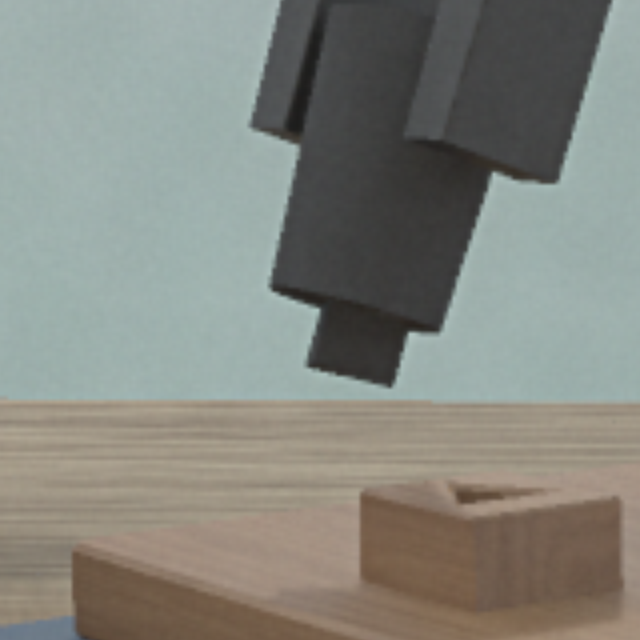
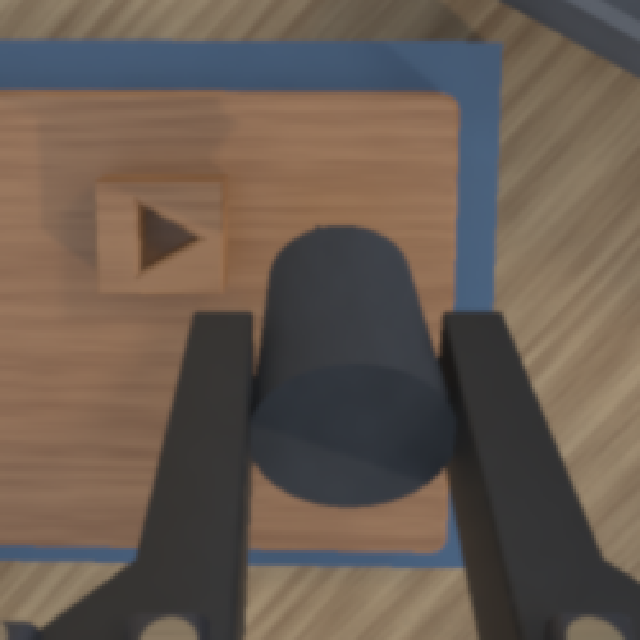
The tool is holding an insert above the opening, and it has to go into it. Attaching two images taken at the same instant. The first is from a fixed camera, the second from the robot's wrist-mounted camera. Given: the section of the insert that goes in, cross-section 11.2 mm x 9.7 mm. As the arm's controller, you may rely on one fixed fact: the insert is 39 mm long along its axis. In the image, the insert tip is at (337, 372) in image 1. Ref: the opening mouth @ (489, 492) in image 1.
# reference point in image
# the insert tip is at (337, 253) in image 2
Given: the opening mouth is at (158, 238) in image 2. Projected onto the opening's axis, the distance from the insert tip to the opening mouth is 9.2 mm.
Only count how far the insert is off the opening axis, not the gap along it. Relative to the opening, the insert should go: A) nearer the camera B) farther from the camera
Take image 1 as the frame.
A

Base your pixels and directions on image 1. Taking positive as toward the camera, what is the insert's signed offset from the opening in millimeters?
-23.9 mm

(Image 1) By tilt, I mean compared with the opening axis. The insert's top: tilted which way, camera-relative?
Away from the camera.

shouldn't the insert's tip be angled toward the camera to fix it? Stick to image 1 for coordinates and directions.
no
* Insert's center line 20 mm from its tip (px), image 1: (384, 198)
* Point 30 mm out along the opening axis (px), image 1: (484, 204)
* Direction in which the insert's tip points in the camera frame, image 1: [-0.27, 0.94, -0.20]
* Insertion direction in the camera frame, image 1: [0.02, 1.00, 0.02]
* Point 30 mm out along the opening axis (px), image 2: (121, 284)
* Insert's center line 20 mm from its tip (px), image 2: (344, 336)
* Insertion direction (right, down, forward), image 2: [0.02, -0.14, 0.99]
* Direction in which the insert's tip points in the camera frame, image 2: [0.00, -0.48, 0.88]
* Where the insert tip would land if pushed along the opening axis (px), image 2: (336, 241)
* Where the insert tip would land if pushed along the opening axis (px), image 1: (338, 455)
